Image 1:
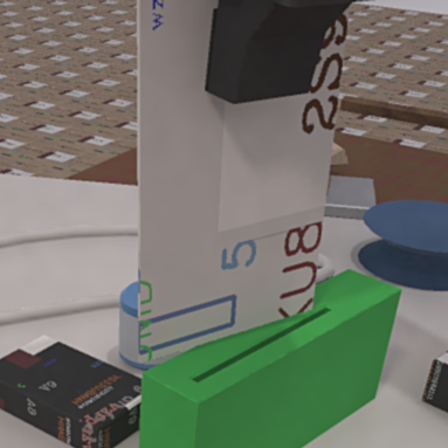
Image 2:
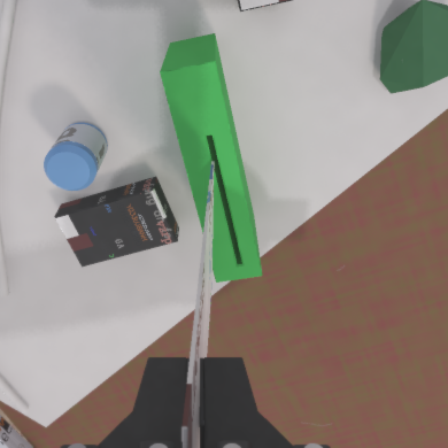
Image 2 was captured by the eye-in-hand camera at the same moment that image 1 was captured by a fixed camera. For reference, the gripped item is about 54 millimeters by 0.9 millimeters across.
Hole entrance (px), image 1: (266, 340)
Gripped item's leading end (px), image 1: (229, 334)
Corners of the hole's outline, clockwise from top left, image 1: (191, 377), (325, 305), (331, 308), (198, 380)
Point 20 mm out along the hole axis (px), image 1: (277, 267)
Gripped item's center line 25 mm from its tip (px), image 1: (235, 239)
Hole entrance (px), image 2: (225, 204)
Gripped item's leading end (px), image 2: (211, 226)
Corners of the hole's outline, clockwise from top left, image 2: (206, 137), (212, 136), (242, 264), (237, 265)
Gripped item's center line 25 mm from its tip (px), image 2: (207, 278)
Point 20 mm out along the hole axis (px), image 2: (227, 241)
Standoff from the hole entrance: 1.6 mm
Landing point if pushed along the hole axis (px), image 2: (211, 224)
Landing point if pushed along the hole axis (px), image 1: (228, 340)

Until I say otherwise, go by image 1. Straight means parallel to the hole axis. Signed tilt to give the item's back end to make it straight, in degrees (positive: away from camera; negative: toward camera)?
-2°

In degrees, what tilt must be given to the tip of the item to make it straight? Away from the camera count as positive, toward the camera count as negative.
+2°

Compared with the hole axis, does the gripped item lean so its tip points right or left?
Right

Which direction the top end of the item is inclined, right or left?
It is inclined to the left.

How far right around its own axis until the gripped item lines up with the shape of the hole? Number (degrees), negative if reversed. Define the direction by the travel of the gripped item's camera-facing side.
13

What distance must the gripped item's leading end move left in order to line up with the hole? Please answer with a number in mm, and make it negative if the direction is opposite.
-9.4

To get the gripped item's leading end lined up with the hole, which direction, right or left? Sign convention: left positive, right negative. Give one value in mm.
-9.4

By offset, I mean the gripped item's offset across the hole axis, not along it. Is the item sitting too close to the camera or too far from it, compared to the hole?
Too close

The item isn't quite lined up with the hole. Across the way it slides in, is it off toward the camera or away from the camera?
toward
